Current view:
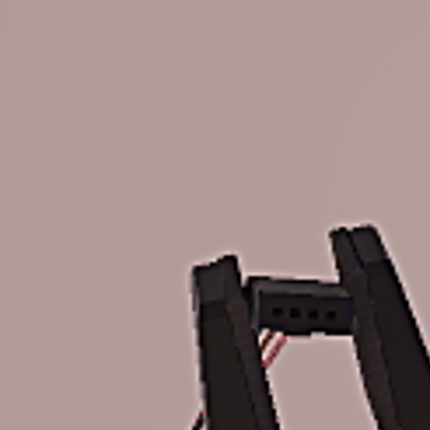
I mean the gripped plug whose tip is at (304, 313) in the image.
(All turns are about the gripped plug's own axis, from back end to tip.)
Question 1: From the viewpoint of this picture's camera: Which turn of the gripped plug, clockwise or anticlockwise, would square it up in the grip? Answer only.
Anticlockwise

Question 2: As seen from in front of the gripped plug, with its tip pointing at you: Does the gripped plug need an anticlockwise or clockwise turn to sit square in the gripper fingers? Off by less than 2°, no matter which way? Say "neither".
Anticlockwise
